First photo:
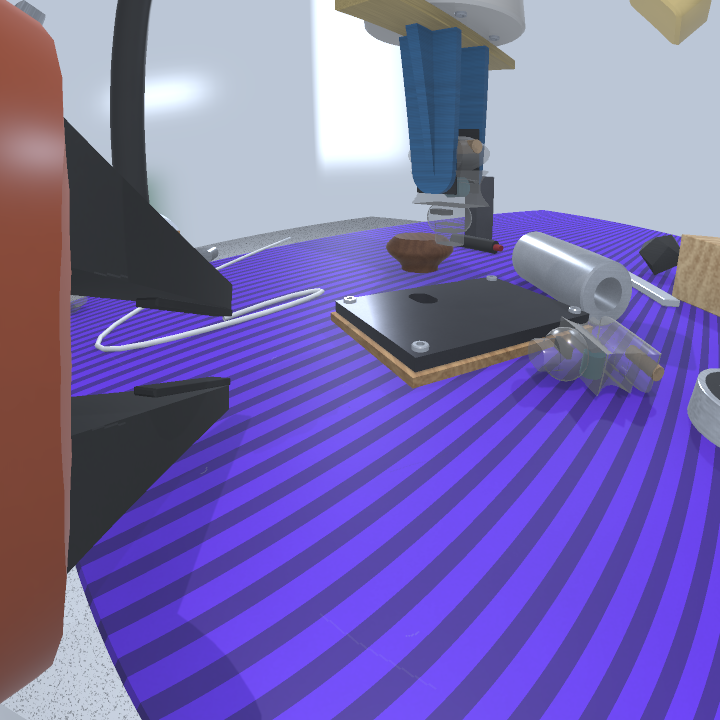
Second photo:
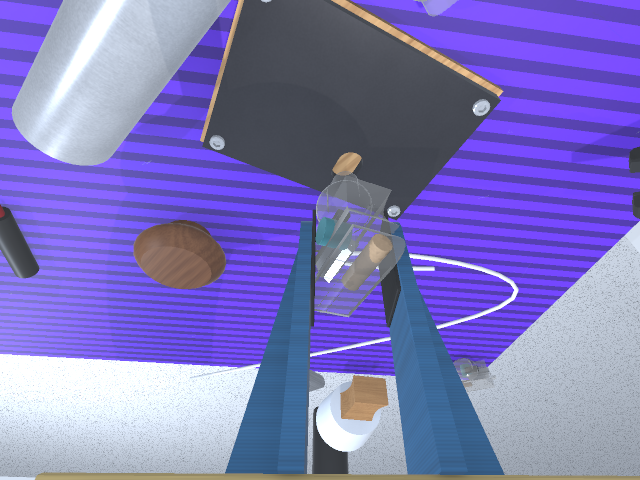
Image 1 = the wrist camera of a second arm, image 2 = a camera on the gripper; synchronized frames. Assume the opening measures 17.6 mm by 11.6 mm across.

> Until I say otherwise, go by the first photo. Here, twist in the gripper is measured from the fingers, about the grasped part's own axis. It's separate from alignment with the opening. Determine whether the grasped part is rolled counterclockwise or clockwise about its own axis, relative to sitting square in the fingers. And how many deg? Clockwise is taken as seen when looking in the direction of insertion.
21.4° clockwise
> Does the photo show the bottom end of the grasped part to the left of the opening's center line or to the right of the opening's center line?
right
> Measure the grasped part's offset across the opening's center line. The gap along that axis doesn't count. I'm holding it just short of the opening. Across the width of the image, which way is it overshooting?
To the right.
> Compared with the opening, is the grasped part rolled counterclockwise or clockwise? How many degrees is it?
3.6° counterclockwise
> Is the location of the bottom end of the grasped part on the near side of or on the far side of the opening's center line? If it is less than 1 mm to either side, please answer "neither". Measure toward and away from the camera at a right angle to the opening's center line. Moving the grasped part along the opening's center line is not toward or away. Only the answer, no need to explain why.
near side
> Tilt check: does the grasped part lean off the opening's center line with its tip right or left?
right
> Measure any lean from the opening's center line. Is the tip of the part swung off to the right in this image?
Yes.
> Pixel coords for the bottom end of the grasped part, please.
(449, 243)
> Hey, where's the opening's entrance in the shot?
(423, 298)
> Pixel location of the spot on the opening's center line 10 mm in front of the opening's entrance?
(423, 278)
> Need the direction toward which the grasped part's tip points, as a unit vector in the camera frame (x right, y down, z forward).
[0.07, 0.90, 0.44]
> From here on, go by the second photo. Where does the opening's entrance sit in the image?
(347, 168)
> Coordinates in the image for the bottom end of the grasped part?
(341, 186)
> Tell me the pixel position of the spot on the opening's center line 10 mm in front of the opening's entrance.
(348, 181)
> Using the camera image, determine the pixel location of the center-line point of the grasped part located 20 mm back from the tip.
(345, 223)
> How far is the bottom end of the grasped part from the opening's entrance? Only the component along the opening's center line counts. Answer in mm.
28 mm
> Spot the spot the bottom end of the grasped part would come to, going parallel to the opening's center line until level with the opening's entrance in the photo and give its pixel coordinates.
(339, 146)
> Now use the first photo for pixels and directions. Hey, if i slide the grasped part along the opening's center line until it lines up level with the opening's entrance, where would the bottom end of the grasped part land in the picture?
(447, 300)
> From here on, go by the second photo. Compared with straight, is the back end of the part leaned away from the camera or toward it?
Away from the camera
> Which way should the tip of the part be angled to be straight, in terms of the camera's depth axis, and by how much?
Away from the camera, 2.0°
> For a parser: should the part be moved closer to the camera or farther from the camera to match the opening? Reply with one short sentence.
It should be moved farther from the camera.
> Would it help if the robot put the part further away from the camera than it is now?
Yes
